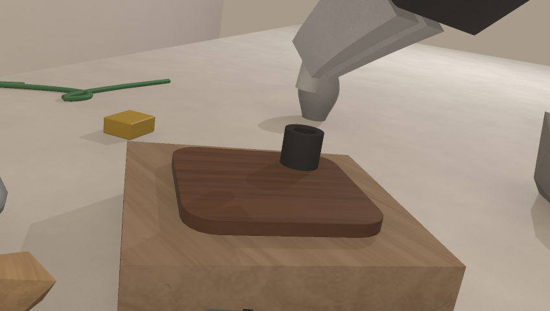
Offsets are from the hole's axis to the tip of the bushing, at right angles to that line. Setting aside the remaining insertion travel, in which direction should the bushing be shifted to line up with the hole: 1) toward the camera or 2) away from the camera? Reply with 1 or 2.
1
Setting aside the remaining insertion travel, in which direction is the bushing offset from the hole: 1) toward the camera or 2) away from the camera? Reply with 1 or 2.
2
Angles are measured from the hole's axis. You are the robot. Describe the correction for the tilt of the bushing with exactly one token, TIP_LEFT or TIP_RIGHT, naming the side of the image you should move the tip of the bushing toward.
TIP_RIGHT
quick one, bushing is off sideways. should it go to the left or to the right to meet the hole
to the right
